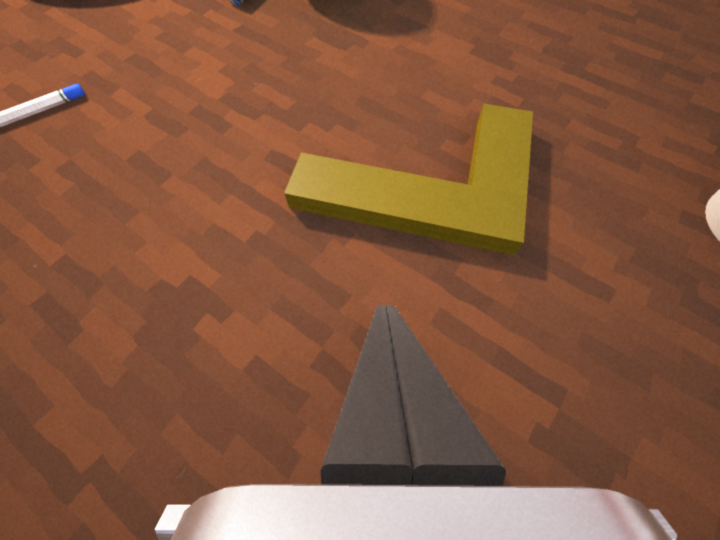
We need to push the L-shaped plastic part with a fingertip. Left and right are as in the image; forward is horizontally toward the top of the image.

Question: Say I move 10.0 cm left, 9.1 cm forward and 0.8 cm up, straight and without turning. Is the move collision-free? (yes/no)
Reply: yes
